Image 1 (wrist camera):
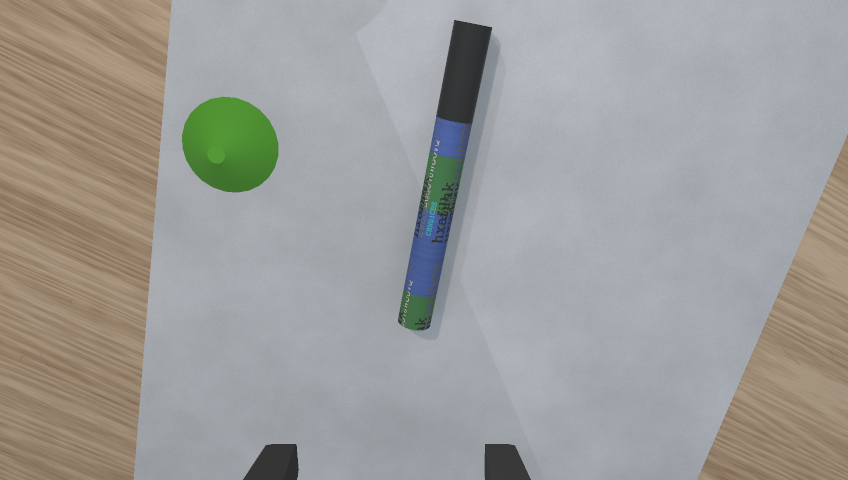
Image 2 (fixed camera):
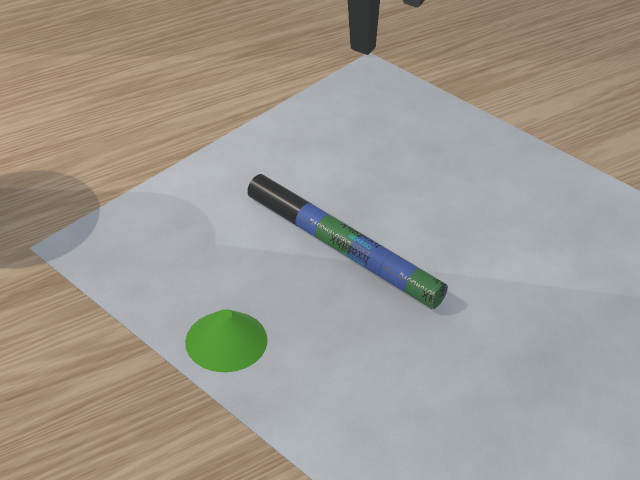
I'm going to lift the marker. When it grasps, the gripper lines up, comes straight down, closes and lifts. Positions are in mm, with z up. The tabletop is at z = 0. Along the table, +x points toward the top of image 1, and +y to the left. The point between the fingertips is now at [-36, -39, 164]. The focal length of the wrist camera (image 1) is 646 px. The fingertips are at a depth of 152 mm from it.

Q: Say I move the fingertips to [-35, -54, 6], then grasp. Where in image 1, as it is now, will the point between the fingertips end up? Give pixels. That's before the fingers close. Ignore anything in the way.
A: [444, 235]

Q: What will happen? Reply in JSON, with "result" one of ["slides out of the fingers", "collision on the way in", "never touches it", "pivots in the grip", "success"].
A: {"result": "success"}
